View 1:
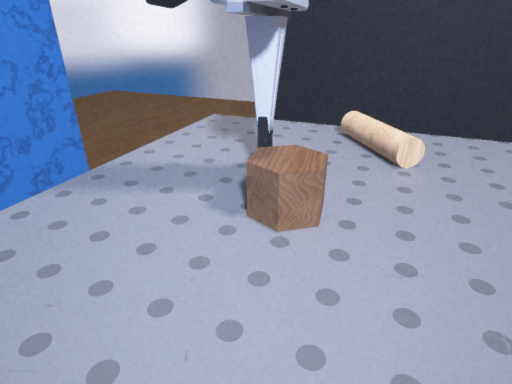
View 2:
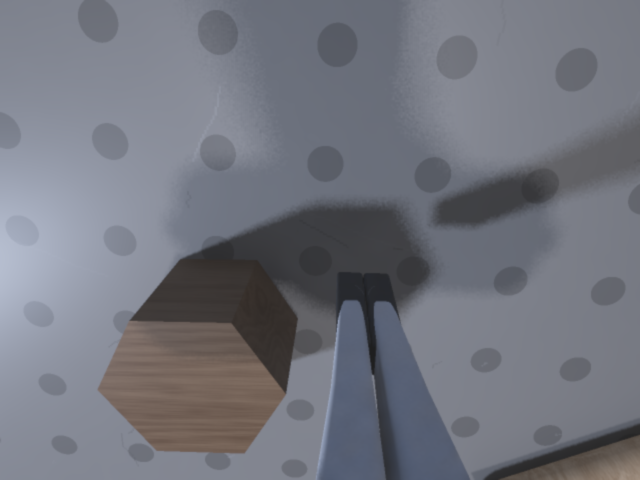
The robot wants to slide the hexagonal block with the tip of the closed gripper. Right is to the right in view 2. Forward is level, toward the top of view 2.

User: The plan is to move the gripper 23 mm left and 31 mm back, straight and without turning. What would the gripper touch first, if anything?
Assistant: The hexagonal block

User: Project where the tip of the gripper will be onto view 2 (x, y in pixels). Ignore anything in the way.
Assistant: [291, 364]

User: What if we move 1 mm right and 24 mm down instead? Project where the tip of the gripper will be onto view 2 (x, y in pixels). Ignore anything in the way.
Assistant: [362, 254]
